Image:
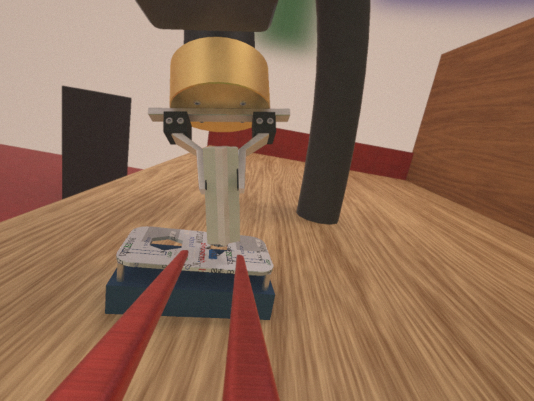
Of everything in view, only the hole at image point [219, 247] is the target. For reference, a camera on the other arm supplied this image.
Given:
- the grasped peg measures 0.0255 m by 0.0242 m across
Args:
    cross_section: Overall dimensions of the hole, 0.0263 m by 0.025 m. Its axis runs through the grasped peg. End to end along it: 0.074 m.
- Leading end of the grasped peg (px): (223, 241)
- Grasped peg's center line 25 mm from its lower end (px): (222, 210)
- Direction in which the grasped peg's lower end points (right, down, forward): [0.00, 0.97, 0.23]
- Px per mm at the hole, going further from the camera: 0.5
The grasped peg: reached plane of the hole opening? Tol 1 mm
No
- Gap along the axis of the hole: 15.0 mm
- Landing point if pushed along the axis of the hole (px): (220, 258)
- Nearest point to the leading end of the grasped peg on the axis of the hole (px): (221, 231)
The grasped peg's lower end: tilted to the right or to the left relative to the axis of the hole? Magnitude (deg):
10 deg right
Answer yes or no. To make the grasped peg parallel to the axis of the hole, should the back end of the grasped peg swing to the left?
No
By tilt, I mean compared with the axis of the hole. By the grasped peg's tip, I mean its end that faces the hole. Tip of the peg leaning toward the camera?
Yes
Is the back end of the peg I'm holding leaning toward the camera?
No.
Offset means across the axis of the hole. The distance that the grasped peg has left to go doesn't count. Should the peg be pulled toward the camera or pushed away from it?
pushed
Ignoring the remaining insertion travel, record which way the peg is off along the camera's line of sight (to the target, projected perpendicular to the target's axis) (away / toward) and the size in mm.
Toward, 20.5 mm
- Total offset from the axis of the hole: 20.7 mm
